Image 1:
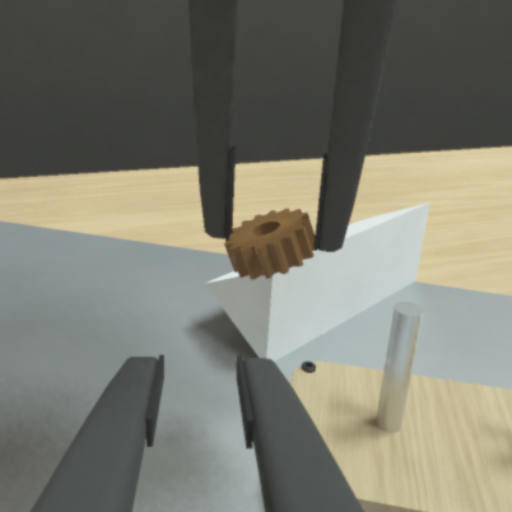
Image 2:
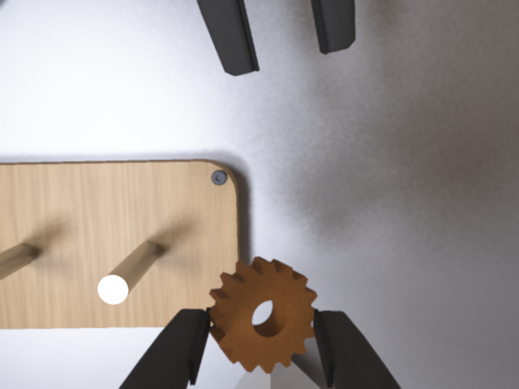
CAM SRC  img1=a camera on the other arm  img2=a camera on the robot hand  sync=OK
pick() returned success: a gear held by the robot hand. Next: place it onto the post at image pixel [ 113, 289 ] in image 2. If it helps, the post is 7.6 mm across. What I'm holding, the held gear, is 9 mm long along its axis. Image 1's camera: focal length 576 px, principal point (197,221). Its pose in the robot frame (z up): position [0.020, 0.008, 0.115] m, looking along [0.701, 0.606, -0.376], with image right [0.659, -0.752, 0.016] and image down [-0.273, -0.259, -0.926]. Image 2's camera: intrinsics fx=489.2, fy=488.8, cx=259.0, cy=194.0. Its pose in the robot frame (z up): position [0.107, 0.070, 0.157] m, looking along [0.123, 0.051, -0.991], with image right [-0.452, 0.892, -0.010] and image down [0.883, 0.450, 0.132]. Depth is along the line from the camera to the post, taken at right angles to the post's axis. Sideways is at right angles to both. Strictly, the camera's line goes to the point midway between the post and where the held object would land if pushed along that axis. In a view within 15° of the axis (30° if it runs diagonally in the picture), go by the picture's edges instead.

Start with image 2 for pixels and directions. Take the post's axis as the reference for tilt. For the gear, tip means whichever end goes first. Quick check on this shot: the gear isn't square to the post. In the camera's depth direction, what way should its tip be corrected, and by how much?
Toward the camera, 13°
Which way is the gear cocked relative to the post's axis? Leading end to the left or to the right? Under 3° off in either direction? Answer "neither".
Left
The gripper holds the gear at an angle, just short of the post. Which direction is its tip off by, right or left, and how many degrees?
Left, 17 degrees
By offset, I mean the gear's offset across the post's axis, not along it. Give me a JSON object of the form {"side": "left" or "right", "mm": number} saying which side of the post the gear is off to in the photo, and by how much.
{"side": "right", "mm": 33.7}
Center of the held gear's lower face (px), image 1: (275,256)
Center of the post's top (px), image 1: (408,308)
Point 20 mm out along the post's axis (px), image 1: (420,241)
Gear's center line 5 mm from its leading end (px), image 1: (269,240)
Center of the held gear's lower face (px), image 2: (256,307)
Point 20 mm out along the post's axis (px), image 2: (84,319)
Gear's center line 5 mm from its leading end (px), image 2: (263,313)
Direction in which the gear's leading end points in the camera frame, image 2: [-0.34, -0.06, 0.94]
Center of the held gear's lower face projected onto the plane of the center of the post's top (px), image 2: (256,293)
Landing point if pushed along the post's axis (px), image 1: (272,289)
